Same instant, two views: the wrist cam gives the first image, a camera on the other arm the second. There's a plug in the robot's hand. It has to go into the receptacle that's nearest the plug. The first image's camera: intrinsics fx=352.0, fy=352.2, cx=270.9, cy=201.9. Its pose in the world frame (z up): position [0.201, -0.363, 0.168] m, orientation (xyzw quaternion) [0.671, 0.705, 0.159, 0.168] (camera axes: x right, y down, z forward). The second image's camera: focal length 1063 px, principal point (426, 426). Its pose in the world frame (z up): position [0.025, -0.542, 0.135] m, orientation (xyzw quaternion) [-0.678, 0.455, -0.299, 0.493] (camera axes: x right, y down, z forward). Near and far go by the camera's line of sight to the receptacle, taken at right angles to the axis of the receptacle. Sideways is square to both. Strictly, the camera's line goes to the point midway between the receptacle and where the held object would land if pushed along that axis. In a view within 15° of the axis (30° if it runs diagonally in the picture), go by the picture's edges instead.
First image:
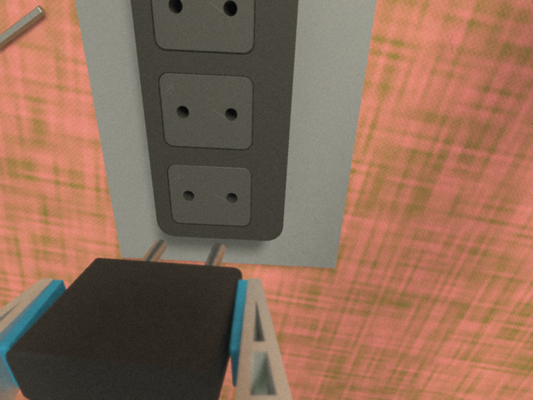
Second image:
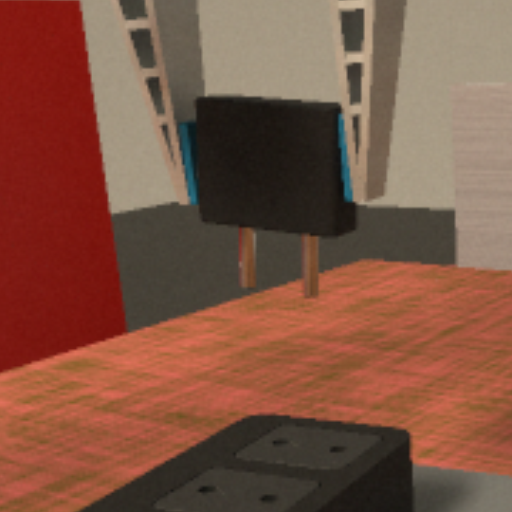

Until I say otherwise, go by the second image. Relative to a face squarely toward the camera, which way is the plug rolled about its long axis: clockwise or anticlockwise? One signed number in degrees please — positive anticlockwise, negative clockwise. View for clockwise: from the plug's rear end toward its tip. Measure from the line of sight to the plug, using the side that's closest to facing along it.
-29

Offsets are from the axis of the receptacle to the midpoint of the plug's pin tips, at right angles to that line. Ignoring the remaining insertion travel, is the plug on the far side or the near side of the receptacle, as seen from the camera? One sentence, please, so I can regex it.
It is on the near side.

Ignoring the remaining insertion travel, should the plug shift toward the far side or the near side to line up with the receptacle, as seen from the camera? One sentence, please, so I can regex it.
It should shift toward the far side.

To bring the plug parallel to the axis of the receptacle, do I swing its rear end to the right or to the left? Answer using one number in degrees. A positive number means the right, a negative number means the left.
-4

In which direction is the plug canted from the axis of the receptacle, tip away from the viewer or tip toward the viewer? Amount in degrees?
away, 3 deg

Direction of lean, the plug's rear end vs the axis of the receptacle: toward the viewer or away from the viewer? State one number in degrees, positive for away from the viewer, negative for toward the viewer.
-3

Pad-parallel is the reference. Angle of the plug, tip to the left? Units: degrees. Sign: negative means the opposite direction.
6

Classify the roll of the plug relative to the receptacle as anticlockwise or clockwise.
anticlockwise

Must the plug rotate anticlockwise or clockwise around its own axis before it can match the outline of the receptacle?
clockwise
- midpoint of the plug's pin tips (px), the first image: (190, 246)
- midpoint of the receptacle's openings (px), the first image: (210, 196)
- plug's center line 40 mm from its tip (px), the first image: (131, 349)
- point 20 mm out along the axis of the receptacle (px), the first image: (201, 219)
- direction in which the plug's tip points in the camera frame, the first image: [0.11, -0.44, 0.89]
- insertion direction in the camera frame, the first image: [0.02, -0.45, 0.89]
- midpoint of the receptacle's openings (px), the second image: (309, 445)
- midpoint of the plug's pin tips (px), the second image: (279, 291)
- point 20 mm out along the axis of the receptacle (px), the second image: (303, 379)
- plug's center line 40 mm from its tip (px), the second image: (277, 138)
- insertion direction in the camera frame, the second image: [0.04, 0.94, 0.33]
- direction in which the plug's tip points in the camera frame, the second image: [-0.04, 0.93, 0.37]
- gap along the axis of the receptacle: 45.8 mm
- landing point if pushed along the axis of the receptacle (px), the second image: (293, 451)
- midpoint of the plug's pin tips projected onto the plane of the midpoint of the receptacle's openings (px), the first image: (214, 186)
